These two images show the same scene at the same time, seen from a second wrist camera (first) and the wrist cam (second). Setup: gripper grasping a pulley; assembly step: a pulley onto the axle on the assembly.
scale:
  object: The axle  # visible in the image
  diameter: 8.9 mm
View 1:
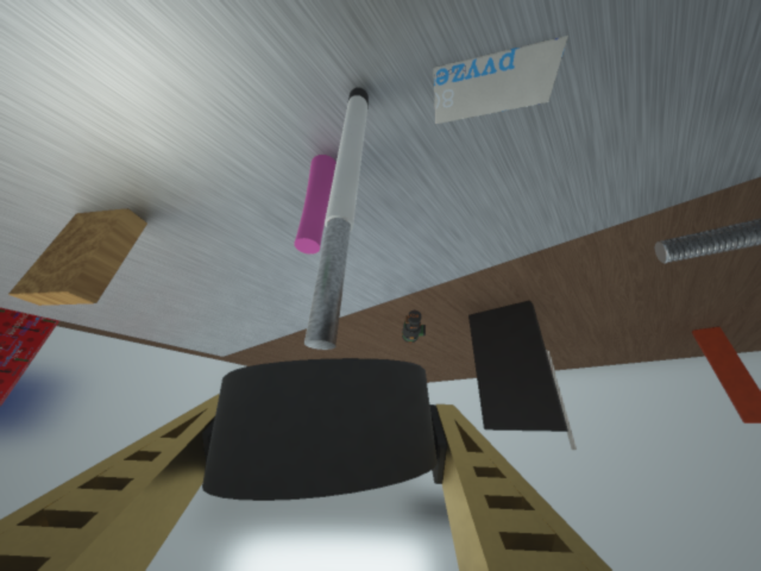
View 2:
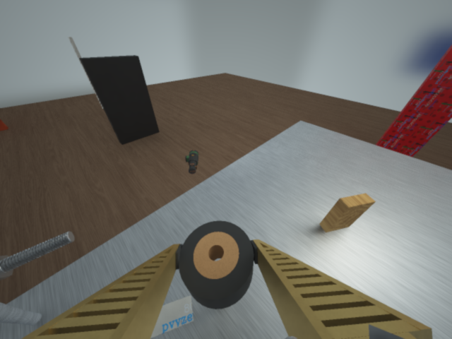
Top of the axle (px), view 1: (320, 345)
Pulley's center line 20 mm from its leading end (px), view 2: (216, 253)
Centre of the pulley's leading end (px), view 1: (330, 375)
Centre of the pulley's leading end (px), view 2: (219, 265)
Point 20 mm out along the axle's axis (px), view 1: (307, 423)
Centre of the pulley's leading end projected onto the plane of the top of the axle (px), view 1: (334, 346)
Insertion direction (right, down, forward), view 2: [-0.03, 0.76, 0.66]
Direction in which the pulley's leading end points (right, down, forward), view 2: [0.08, 0.80, 0.60]
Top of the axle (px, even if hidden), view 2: (224, 270)
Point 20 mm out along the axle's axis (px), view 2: (224, 260)
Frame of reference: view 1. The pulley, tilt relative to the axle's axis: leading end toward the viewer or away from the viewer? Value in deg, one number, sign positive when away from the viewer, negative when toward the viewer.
-3
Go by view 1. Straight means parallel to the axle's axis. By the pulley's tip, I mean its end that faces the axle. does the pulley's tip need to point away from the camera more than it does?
yes
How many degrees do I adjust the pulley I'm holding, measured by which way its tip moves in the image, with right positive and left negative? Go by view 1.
6°
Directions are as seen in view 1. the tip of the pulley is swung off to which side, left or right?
left
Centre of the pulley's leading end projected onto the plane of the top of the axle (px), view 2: (219, 269)
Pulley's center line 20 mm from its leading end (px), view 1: (328, 461)
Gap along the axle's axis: 8 mm
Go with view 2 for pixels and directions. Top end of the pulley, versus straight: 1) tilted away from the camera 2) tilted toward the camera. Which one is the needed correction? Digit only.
2
